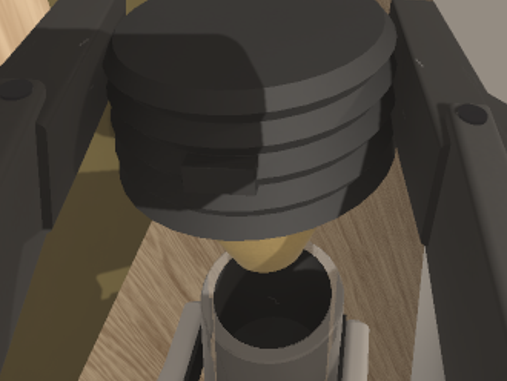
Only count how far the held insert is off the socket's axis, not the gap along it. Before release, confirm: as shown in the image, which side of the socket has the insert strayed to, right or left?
Left

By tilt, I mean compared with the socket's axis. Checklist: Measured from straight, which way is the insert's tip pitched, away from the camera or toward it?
The tip is pitched 6.1° toward the camera.

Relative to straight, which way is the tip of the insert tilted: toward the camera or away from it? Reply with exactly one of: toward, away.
toward

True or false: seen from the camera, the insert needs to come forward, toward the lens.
True

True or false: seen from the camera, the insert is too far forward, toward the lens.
False

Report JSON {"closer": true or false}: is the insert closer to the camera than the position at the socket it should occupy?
{"closer": false}

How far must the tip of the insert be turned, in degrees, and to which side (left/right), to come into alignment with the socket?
3.9 degrees, left
